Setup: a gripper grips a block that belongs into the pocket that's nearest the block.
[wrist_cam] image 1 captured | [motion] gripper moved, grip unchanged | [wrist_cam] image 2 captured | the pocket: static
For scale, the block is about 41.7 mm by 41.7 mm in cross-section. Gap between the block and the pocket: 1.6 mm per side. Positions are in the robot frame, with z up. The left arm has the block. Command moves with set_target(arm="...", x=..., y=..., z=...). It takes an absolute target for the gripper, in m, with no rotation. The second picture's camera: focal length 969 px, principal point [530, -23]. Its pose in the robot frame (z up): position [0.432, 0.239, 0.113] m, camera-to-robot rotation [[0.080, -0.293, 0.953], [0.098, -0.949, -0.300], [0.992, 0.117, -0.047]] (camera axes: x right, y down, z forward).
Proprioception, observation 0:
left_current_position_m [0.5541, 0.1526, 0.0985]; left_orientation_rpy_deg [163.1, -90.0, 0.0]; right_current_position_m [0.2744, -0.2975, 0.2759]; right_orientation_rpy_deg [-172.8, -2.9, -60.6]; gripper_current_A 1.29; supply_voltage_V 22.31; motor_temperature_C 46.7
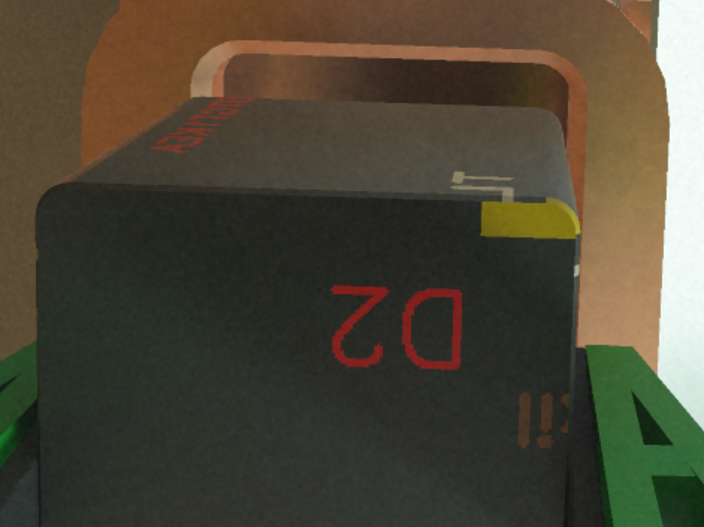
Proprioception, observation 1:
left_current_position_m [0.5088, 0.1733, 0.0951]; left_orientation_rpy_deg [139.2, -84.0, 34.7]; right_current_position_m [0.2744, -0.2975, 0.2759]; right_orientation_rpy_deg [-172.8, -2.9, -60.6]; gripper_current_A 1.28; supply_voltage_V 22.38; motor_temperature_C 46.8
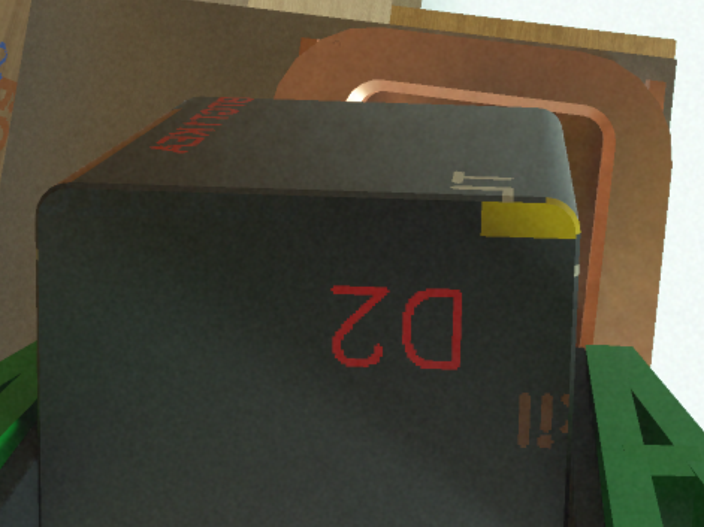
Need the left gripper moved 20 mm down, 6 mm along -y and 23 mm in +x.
set_target(arm="left", x=0.5318, y=0.1673, z=0.0751)

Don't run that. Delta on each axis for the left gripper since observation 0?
[-0.0453, 0.0207, -0.0034]

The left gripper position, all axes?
[0.5088, 0.1733, 0.0951]
